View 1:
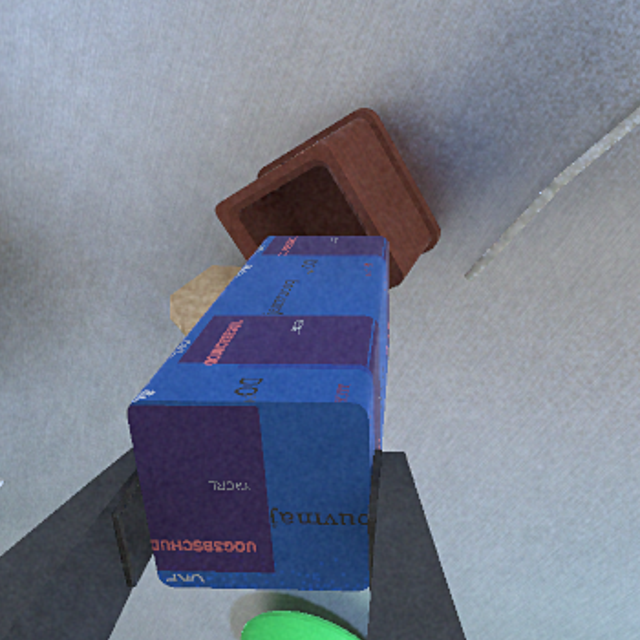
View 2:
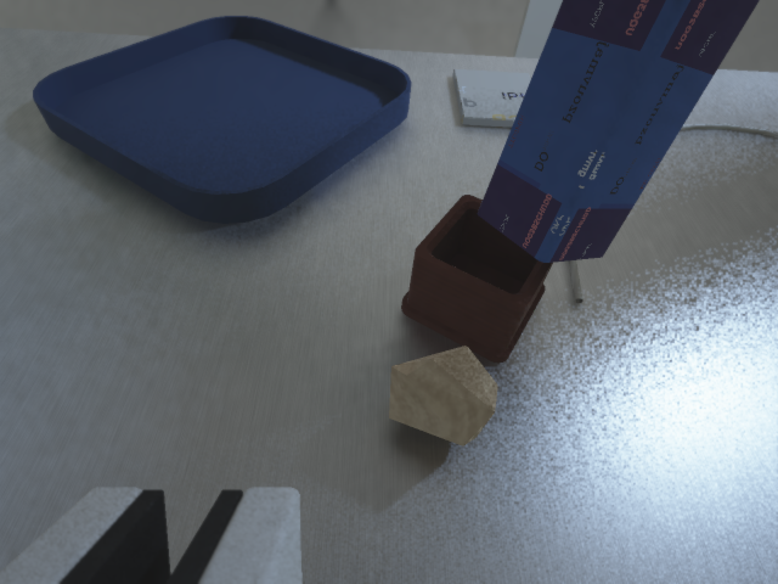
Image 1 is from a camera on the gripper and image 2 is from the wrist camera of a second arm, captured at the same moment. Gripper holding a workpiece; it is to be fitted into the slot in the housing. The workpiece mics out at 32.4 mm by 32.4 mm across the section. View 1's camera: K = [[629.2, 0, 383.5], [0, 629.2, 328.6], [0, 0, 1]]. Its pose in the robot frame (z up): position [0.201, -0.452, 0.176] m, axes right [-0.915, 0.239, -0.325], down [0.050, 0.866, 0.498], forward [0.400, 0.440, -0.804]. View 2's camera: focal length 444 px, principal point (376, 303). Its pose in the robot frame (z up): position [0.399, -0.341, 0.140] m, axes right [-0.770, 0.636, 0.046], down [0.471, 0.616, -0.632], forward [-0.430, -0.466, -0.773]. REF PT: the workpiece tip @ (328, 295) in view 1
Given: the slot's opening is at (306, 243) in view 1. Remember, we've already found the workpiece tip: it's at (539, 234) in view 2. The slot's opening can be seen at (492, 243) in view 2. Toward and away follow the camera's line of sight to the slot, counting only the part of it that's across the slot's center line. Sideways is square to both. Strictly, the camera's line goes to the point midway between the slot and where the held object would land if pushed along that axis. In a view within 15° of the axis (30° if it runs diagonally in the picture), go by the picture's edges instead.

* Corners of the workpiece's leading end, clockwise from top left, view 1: (263, 235), (388, 235), (389, 350), (273, 349)
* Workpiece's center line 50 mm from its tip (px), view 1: (298, 382)
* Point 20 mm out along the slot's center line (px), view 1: (272, 274)
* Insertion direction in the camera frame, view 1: [0.32, -0.50, 0.80]
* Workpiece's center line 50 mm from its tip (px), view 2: (619, 74)
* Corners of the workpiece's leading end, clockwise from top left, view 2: (474, 212), (536, 212), (605, 257), (542, 263)
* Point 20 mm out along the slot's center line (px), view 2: (507, 198)
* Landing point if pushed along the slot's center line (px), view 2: (530, 253)
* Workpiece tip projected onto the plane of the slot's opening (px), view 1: (341, 280)
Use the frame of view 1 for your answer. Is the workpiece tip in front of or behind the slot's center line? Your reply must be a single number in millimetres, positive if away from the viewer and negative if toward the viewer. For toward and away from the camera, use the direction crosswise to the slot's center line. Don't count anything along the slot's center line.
+0.7
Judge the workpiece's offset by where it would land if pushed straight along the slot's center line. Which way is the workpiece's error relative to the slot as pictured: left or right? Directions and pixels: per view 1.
Right
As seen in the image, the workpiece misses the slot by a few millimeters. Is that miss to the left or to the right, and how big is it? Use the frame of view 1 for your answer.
To the right, 13.8 mm
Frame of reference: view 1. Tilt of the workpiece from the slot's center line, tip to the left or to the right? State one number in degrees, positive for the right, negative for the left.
-6
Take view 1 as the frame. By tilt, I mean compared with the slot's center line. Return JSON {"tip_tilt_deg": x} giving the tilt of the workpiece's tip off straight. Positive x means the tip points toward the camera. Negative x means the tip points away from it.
{"tip_tilt_deg": -18}
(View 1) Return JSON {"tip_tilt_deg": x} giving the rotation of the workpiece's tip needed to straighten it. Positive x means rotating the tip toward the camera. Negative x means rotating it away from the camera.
{"tip_tilt_deg": 18}
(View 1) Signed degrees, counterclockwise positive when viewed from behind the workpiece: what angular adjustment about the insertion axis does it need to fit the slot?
+30
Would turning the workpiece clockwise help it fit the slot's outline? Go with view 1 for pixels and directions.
No.
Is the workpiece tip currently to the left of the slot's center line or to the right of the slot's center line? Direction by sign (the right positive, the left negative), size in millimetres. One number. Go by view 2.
+13.8
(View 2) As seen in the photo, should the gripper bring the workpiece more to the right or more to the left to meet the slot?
It should bring it more to the left.
